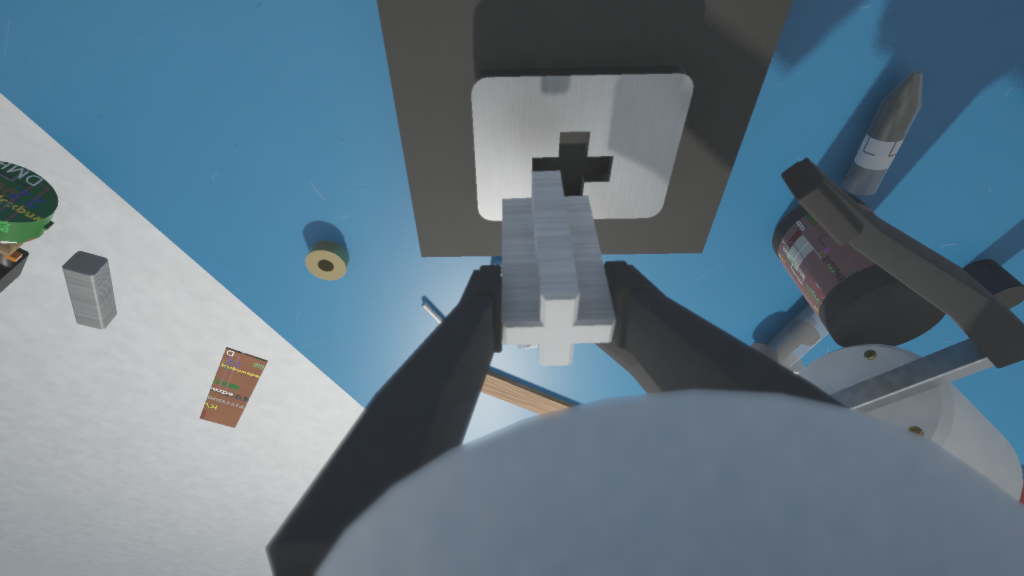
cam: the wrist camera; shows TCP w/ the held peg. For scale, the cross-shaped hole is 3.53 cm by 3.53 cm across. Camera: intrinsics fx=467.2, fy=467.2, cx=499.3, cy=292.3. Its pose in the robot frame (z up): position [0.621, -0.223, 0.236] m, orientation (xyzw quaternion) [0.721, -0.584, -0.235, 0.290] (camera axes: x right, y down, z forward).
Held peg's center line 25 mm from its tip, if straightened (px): (549, 245)
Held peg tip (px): (544, 206)
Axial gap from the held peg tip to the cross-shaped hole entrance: 30.2 mm
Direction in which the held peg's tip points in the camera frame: [0.01, -0.72, 0.70]
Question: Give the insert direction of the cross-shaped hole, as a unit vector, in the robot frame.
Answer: [0.00, 0.00, -1.00]
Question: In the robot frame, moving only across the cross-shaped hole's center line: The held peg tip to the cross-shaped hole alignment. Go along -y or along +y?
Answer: -y
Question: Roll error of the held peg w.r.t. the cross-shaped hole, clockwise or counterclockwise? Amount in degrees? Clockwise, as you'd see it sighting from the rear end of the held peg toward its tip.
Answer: 1° counterclockwise
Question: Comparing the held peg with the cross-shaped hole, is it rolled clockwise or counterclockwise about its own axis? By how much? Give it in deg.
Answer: 1° counterclockwise
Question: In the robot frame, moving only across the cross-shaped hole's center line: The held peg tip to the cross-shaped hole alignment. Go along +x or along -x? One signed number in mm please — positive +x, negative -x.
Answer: 2.2
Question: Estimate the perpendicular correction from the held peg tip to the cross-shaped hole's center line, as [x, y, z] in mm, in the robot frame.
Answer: [2.2, -14.0, 0.0]
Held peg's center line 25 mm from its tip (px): (548, 247)
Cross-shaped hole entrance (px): (571, 169)
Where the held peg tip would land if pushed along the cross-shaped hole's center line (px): (539, 168)
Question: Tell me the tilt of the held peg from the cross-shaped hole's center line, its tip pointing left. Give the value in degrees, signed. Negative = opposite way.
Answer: -1
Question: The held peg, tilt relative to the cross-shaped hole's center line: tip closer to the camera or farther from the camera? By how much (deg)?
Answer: 2° closer
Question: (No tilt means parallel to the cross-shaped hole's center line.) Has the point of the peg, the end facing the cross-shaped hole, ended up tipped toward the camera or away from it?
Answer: Toward the camera
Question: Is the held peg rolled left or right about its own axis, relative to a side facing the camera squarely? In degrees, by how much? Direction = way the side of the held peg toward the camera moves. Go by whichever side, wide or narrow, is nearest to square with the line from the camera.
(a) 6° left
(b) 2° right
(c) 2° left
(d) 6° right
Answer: d
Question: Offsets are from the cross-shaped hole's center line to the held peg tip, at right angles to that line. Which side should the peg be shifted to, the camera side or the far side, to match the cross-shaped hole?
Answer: The far side, 4.0 mm.
